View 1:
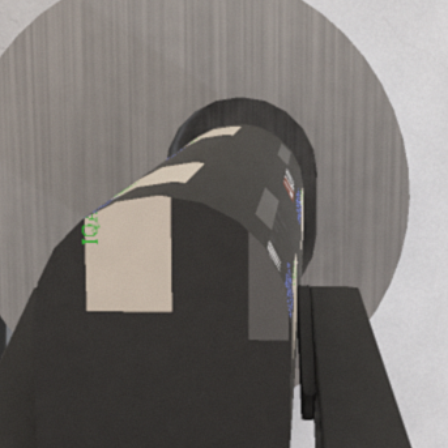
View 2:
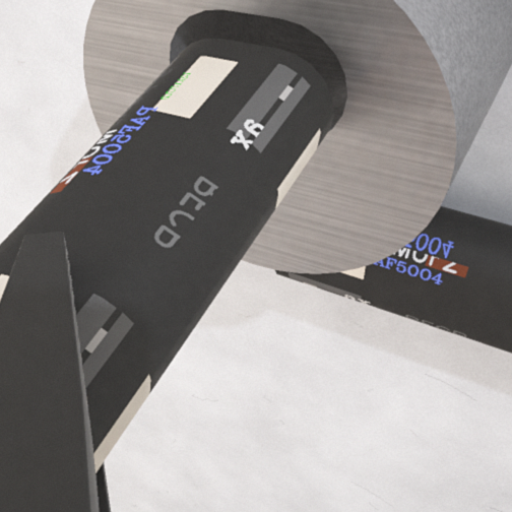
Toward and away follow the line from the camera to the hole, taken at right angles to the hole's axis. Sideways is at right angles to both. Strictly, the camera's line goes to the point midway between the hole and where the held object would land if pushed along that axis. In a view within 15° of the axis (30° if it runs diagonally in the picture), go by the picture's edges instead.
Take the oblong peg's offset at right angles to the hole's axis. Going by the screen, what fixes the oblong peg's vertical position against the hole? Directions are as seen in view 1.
Bring it higher

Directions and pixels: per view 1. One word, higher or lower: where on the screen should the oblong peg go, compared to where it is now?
higher

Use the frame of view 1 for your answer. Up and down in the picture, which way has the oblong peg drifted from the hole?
Down
